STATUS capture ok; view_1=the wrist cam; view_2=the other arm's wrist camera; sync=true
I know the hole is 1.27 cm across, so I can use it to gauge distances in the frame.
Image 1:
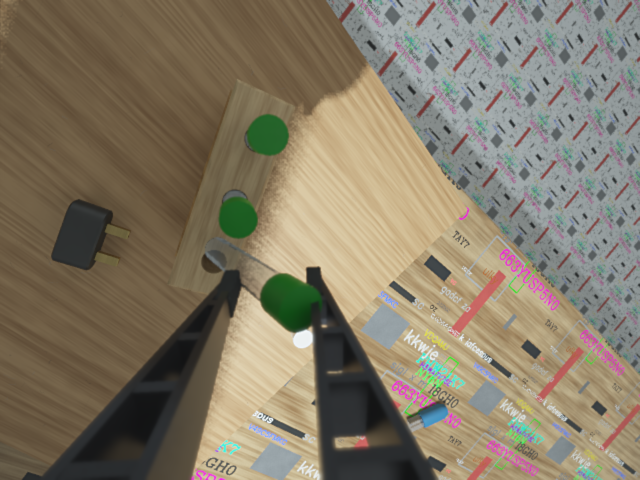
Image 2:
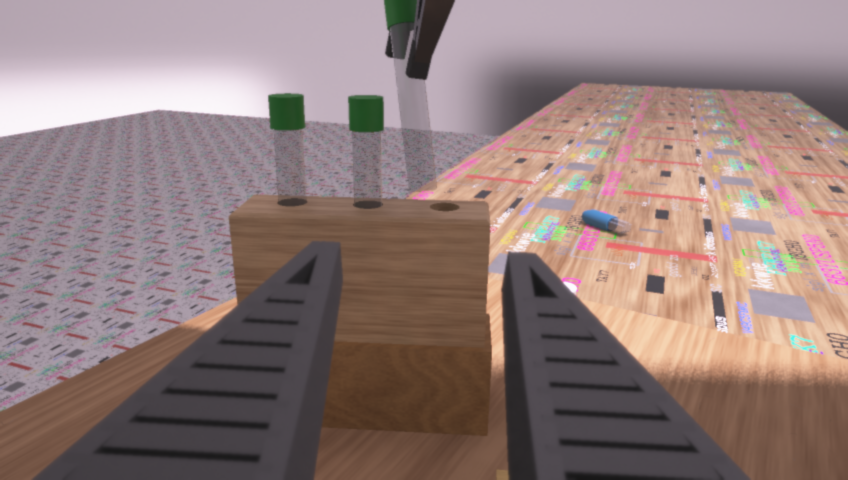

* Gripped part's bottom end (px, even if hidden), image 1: [216, 248]
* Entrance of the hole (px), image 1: [214, 261]
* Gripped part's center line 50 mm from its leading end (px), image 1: [258, 278]
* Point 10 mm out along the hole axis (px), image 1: [213, 268]
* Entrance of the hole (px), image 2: [444, 206]
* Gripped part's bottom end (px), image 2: [423, 191]
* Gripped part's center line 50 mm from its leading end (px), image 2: [409, 70]
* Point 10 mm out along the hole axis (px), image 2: [445, 183]
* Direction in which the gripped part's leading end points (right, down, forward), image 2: [0.12, 0.99, 0.05]
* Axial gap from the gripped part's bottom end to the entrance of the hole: 7.0 mm
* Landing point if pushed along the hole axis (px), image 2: [423, 207]
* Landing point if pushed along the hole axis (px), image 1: [216, 244]
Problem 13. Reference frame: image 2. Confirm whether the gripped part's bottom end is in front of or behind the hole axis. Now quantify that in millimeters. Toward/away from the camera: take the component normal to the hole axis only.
In front, 1.0 mm
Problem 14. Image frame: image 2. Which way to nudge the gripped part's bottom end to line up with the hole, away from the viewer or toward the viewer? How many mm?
Away, 1.0 mm
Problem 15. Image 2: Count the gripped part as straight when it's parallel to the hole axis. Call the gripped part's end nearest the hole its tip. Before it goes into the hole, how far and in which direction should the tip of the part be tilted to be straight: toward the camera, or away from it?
17° away from the camera
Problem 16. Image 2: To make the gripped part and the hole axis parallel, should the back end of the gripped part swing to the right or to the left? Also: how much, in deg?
Right, 8 deg
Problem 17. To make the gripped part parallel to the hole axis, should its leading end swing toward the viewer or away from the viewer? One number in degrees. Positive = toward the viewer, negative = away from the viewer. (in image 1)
5
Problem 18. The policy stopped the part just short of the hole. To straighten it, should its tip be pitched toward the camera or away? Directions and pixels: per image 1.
Its tip should be pitched toward the camera.
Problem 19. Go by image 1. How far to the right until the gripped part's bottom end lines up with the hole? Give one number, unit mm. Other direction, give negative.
-0.6
